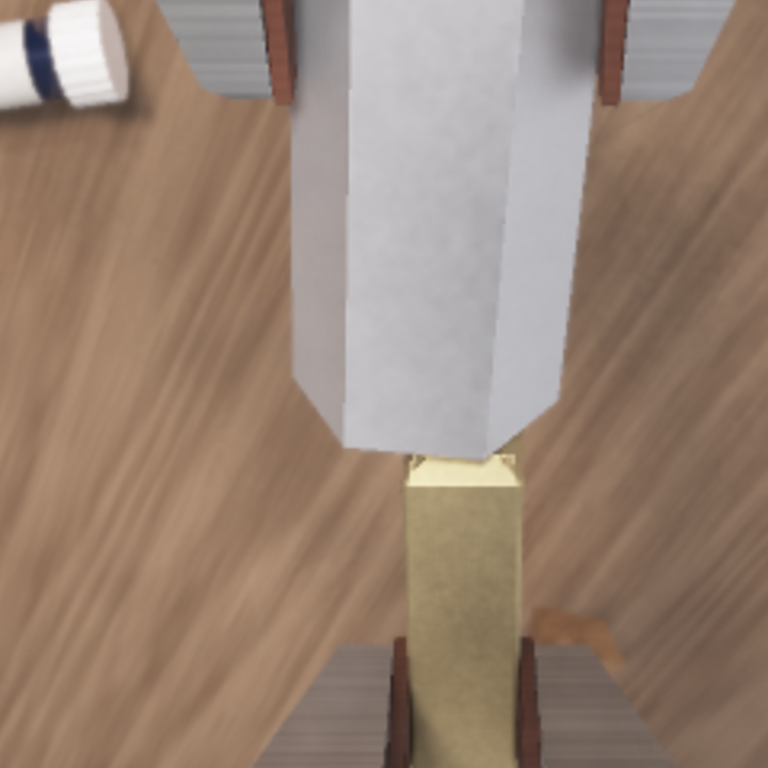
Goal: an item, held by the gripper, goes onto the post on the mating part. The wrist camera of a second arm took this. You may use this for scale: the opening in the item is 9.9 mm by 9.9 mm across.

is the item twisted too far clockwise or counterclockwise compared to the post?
clockwise

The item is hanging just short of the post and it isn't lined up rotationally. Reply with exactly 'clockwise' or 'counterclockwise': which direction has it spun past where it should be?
clockwise

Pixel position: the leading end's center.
[425, 391]

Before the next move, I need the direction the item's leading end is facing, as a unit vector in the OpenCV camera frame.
[-0.06, 0.78, 0.62]

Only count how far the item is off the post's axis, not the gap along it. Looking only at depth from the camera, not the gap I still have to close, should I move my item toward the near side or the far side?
Toward the near side.

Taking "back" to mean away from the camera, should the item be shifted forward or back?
forward

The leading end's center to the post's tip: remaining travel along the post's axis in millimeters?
1.3 mm

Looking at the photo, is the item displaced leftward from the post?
Yes

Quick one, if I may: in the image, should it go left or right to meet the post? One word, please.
right

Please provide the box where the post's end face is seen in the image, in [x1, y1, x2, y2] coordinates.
[412, 408, 513, 460]

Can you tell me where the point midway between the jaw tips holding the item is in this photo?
[447, 67]

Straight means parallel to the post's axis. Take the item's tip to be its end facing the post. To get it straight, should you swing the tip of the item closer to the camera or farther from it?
closer

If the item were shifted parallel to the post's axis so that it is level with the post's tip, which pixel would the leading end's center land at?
[425, 405]

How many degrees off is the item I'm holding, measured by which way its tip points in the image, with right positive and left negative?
-3°

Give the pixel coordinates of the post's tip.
[463, 433]

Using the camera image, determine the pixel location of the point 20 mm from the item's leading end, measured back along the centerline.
[437, 159]

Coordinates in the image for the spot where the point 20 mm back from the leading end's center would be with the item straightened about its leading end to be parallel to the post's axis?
[420, 154]

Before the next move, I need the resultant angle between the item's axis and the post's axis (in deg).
4
